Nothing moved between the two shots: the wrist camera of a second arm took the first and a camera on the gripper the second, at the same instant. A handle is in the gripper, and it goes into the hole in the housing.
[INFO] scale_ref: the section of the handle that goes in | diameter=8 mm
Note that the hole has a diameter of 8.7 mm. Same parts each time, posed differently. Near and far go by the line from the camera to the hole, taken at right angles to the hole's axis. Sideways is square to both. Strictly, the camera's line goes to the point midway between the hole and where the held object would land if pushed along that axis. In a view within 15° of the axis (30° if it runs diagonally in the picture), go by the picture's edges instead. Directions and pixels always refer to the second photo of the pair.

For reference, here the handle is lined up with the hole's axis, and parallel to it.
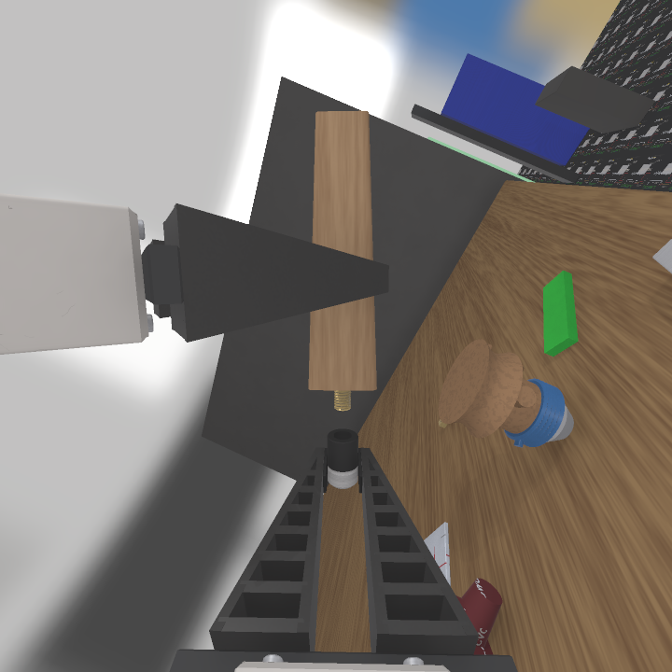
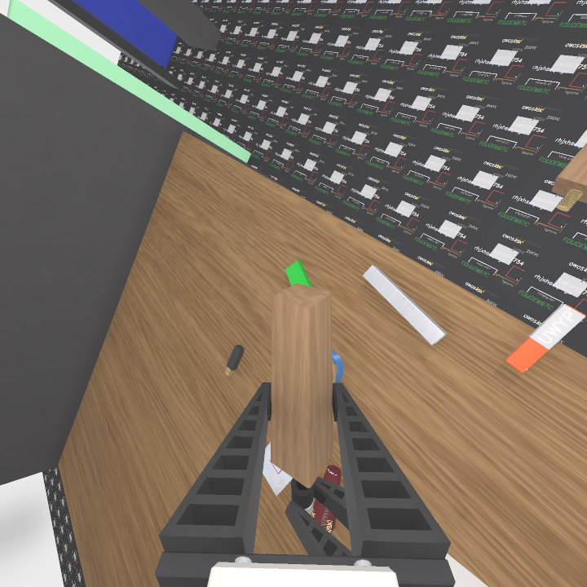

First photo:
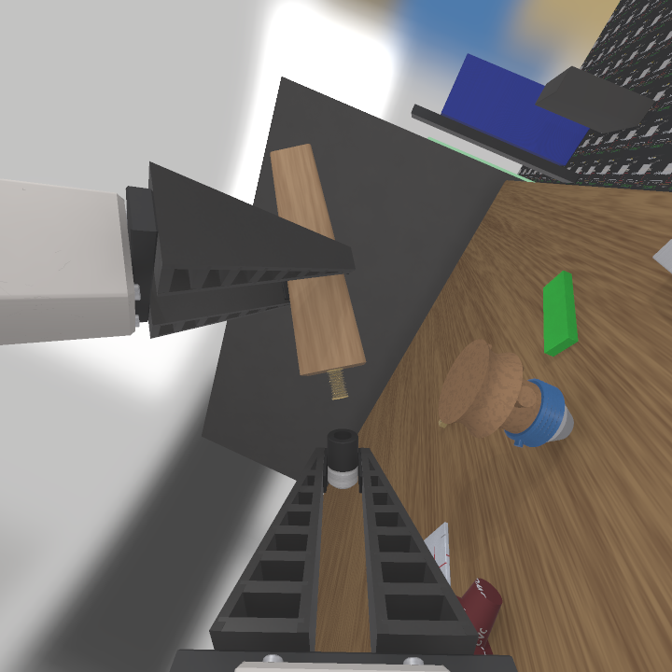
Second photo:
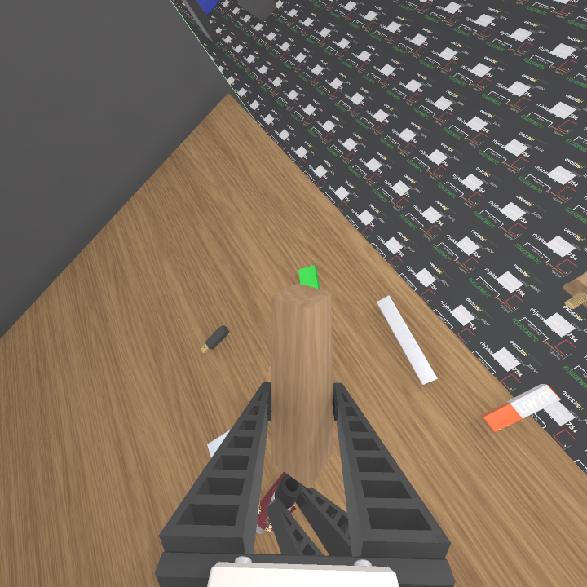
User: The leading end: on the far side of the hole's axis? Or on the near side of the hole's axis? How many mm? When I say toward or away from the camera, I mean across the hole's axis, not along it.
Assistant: 1.2 mm to the near side
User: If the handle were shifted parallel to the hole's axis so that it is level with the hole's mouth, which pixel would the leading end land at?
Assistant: (292, 487)

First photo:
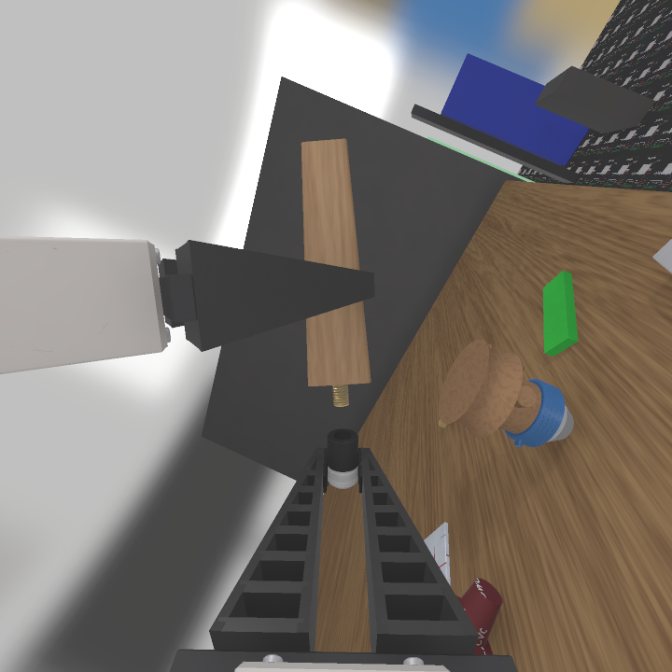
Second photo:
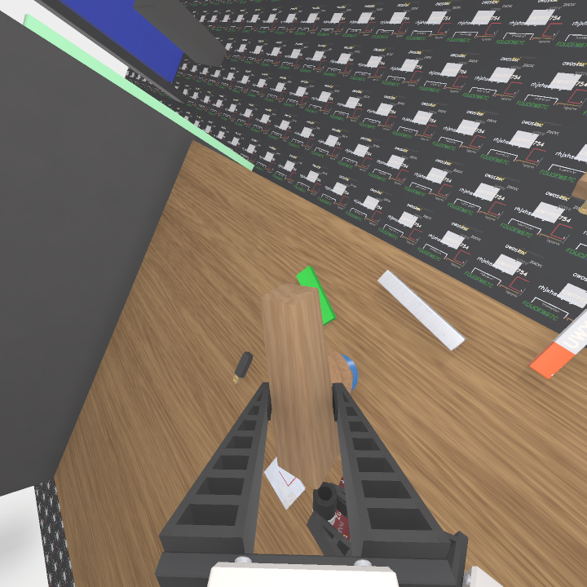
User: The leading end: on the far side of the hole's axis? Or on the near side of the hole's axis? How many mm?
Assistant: 4.4 mm to the far side
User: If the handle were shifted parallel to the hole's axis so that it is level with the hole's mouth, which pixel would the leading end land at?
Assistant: (310, 484)

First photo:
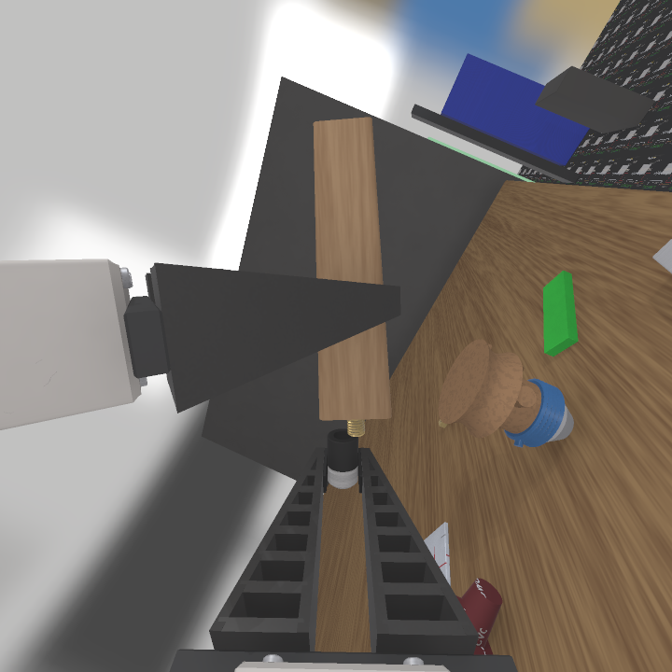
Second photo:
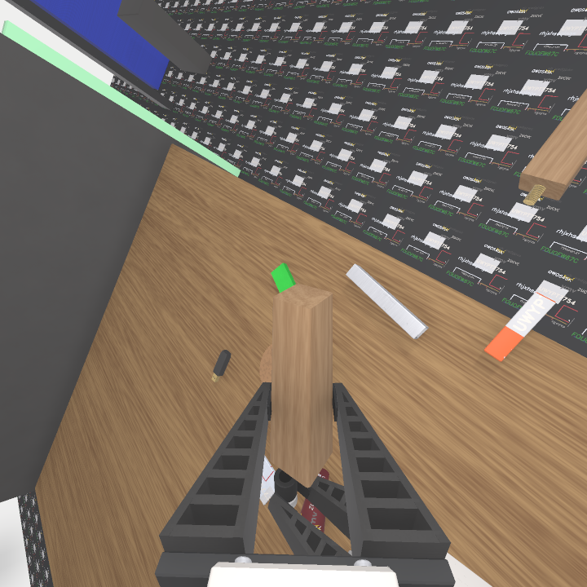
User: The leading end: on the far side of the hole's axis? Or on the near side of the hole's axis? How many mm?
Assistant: 0.2 mm to the far side
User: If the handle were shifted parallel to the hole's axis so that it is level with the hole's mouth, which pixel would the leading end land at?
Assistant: (301, 475)

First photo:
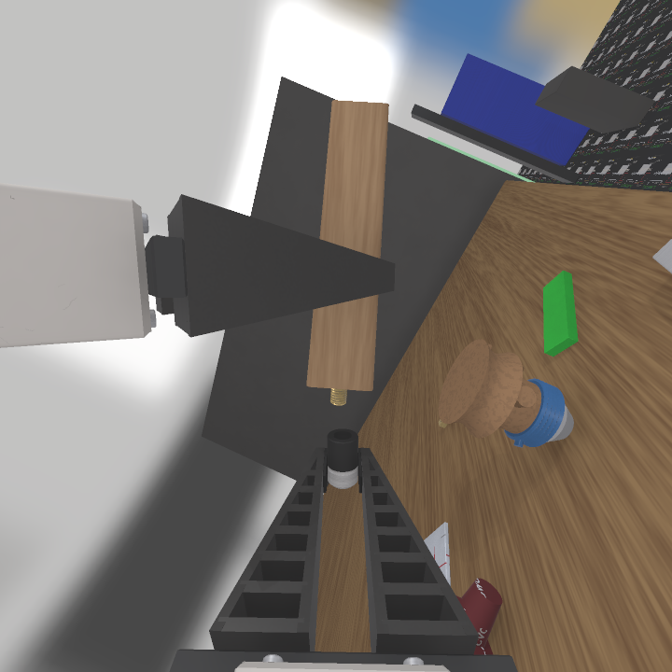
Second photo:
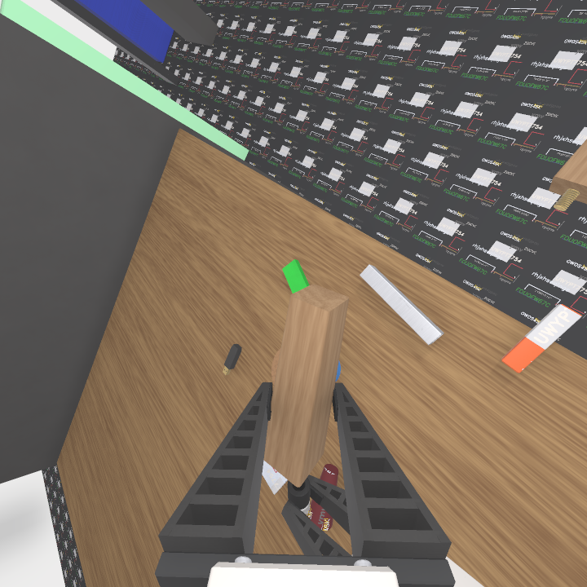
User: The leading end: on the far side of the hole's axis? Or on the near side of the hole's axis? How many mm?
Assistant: 1.1 mm to the far side
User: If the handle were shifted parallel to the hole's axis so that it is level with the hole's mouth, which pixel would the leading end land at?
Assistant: (291, 482)
